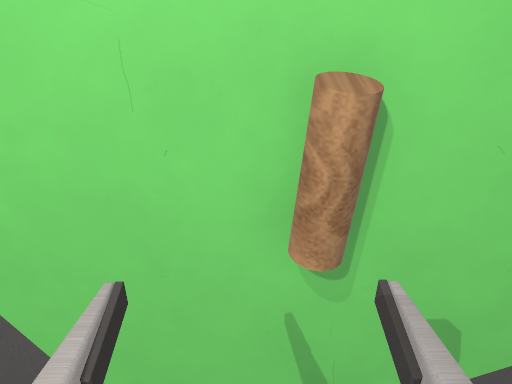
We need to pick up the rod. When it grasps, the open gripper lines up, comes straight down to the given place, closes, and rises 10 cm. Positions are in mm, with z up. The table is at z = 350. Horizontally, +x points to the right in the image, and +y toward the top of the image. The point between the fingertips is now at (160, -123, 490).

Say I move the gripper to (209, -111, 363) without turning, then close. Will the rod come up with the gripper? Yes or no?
Yes
